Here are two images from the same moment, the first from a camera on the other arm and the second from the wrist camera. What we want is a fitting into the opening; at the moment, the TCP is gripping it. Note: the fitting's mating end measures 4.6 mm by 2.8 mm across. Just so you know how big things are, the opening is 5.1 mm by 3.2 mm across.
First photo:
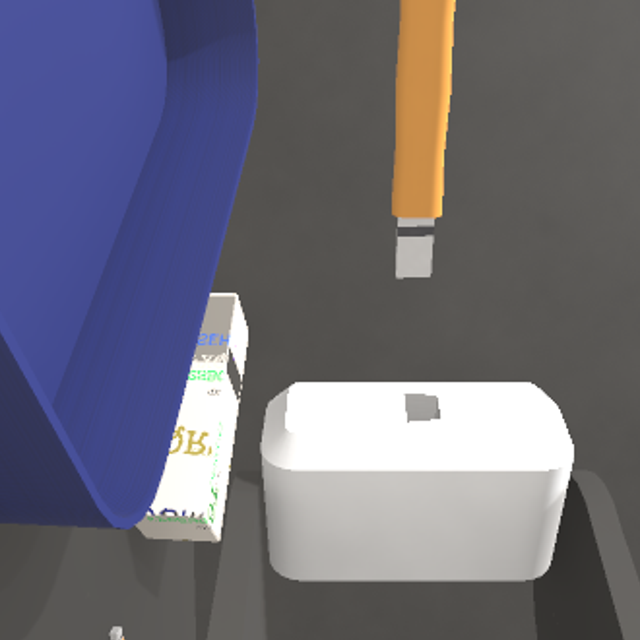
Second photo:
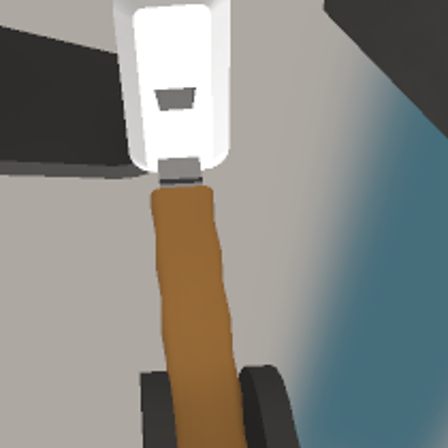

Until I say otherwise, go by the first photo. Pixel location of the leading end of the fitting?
(412, 268)
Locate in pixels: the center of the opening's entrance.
(422, 406)
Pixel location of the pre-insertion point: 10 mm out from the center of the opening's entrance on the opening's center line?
(429, 308)
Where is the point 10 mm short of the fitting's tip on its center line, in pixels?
(419, 139)
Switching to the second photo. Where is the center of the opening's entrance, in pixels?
(175, 99)
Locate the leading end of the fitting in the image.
(178, 166)
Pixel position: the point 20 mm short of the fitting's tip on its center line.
(193, 306)
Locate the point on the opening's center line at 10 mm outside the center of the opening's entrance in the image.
(178, 155)
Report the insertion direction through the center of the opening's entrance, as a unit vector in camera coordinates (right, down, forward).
[0.00, -0.83, 0.56]
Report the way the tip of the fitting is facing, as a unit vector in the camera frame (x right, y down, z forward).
[-0.05, -0.83, 0.56]
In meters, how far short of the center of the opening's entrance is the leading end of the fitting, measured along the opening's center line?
0.0136 m
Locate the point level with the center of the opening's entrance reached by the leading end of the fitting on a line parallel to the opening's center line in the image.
(174, 88)
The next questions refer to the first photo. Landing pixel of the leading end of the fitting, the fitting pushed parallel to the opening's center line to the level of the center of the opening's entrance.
(405, 407)
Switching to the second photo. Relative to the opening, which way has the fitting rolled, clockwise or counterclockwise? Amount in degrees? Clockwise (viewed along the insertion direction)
3° clockwise
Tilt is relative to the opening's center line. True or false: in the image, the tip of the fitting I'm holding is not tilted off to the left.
False
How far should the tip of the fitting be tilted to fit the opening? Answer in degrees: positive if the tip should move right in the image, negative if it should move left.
+3°
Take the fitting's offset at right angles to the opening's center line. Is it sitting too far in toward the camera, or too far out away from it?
Too far in toward the camera
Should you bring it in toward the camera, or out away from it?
Out away from it
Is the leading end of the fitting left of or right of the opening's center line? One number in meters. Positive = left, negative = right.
0.0001
